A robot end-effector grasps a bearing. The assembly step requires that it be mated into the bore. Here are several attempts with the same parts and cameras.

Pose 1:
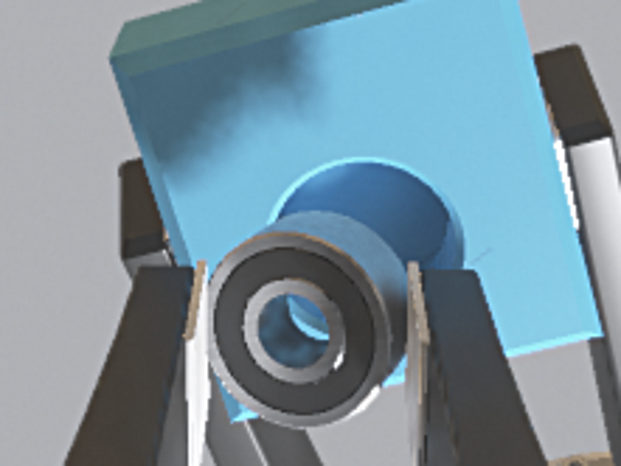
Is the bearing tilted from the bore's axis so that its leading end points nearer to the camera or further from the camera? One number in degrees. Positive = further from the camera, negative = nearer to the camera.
12
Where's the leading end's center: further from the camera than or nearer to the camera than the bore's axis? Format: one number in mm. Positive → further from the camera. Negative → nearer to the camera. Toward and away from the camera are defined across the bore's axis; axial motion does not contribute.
0.9
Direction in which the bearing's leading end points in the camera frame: [0.36, -0.09, 0.93]

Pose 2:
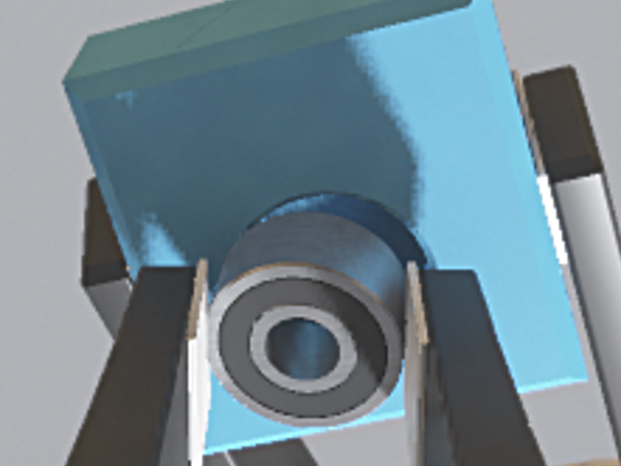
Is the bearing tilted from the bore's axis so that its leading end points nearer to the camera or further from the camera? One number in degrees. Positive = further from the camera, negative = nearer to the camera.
-5
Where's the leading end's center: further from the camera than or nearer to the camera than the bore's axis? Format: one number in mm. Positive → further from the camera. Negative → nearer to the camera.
0.2
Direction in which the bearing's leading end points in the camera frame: [0.17, -0.40, 0.90]
